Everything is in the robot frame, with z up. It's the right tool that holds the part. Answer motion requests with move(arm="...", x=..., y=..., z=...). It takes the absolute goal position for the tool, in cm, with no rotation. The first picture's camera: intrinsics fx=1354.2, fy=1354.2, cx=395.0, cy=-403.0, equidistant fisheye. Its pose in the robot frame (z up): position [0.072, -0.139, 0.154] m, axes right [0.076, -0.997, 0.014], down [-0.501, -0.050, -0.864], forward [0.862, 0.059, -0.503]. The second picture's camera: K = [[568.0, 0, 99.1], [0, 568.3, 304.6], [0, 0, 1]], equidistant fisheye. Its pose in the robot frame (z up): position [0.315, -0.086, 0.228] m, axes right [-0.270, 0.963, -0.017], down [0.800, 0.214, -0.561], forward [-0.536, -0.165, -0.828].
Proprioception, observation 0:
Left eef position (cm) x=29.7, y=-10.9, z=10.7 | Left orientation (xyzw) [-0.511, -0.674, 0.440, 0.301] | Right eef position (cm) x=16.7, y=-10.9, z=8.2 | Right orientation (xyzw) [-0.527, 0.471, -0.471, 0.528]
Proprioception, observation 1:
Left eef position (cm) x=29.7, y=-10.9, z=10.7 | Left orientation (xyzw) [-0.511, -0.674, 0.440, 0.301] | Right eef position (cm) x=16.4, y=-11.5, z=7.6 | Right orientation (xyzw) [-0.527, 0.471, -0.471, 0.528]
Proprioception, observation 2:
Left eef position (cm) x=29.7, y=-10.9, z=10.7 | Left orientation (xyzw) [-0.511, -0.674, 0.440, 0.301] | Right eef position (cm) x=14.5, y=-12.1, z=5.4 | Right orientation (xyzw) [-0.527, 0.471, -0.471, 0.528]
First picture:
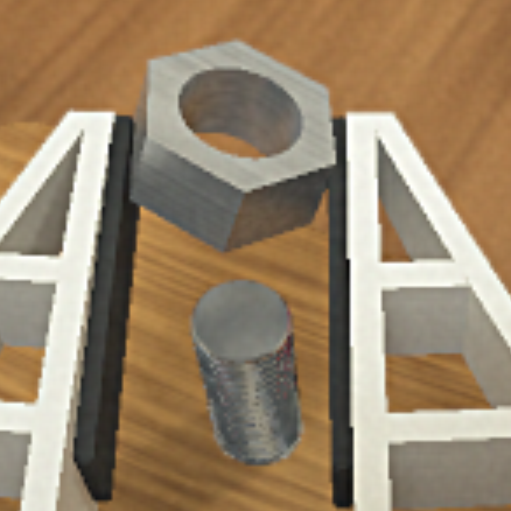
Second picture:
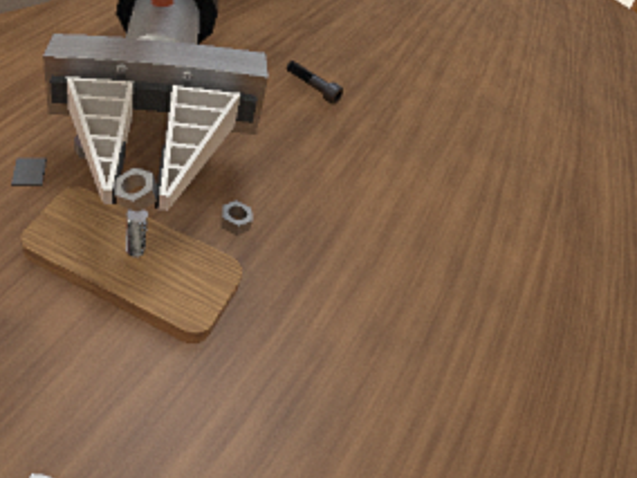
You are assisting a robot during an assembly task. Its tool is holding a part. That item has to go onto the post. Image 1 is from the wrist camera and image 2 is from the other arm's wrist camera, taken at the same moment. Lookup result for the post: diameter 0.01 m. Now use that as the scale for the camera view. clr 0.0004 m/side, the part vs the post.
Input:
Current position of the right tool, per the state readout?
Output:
x=14.5, y=-12.1, z=5.4
